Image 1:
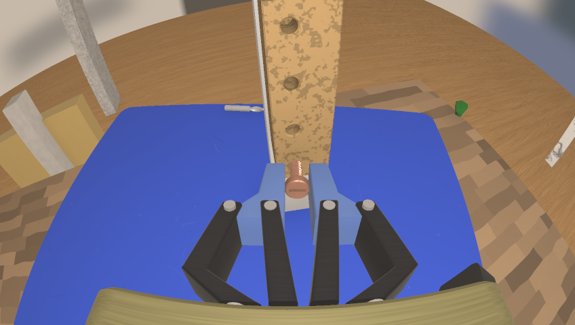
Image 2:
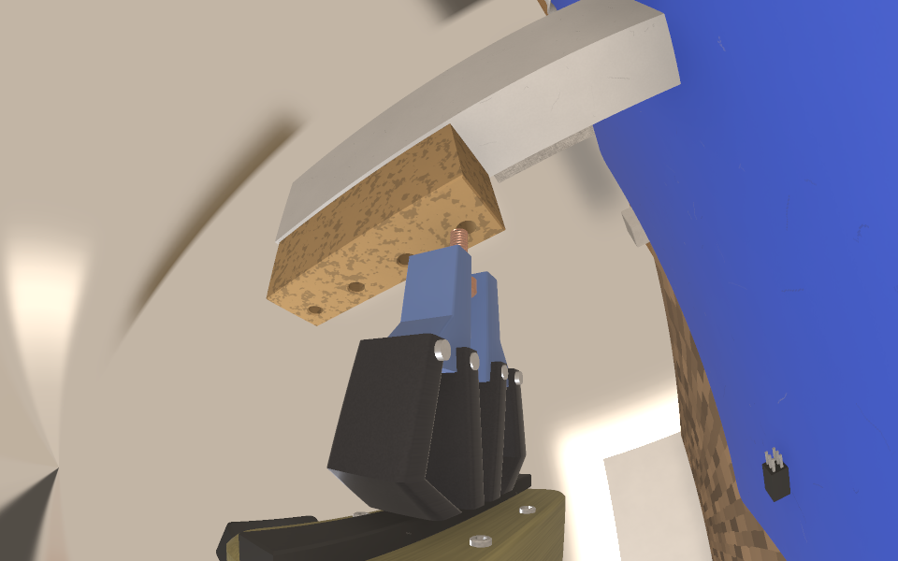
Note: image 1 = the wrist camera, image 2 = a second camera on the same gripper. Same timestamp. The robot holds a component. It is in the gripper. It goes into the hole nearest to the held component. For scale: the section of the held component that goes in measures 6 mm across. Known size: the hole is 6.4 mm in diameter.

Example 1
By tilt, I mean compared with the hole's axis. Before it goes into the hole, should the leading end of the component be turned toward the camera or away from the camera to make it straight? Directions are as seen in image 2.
away
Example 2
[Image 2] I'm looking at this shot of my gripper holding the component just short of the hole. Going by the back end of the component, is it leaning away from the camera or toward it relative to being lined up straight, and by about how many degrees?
Away from the camera, 13°
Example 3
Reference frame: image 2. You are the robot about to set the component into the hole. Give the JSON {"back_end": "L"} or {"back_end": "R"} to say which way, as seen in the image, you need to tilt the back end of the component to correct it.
{"back_end": "R"}
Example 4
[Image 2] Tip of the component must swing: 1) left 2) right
1
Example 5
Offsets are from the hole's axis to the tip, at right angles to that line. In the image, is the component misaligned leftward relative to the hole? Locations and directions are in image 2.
Yes
